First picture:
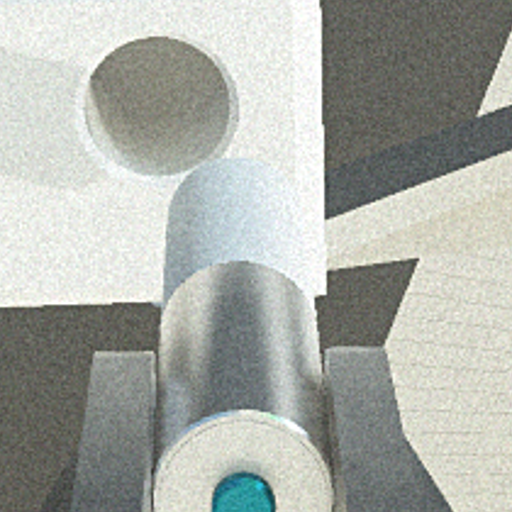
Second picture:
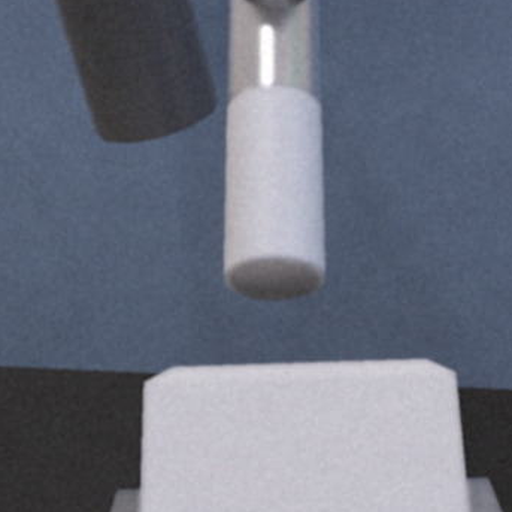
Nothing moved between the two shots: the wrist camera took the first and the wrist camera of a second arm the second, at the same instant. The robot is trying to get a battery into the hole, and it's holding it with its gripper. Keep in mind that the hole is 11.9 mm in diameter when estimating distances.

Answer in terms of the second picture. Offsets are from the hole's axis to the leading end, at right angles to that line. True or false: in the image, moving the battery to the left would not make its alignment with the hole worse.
False
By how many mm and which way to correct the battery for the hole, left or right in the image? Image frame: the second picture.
5.2 mm right
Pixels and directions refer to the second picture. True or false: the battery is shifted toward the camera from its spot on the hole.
True
